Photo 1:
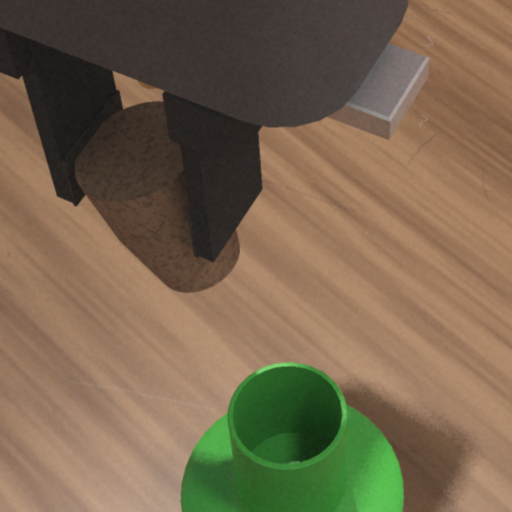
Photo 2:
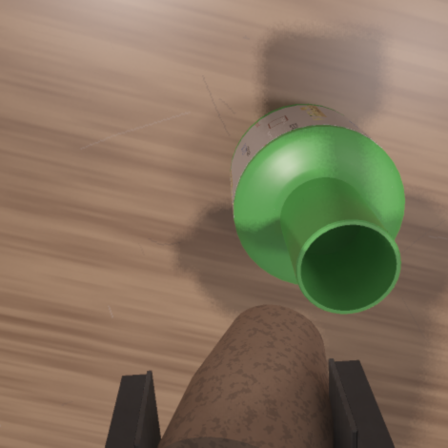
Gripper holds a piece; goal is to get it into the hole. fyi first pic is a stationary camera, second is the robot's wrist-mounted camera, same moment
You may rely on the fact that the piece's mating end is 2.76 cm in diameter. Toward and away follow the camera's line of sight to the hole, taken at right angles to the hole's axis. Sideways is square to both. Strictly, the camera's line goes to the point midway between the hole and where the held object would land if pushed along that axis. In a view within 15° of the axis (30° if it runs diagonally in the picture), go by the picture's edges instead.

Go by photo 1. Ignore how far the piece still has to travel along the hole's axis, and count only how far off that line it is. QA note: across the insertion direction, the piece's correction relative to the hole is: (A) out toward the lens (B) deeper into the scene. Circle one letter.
A
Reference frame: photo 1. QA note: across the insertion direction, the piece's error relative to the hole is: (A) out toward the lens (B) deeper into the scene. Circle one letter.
B
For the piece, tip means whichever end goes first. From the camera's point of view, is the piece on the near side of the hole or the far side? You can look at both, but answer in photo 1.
The far side.
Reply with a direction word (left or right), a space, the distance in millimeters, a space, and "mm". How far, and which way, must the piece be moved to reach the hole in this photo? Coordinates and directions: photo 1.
right 18 mm
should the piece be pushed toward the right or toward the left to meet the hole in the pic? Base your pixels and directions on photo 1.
toward the right
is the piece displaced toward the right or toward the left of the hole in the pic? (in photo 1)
toward the left
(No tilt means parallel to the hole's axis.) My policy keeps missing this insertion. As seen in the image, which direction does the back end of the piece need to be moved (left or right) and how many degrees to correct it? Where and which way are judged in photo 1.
Right, 15 degrees
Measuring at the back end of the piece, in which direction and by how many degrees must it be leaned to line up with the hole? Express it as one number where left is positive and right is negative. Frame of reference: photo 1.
-15°
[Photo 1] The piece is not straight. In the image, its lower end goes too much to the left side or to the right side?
right
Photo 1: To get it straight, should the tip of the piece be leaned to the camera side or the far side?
Lean it 6° to the far side.
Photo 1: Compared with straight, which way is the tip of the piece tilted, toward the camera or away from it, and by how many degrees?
Toward the camera, 6°
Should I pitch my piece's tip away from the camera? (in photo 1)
Yes.
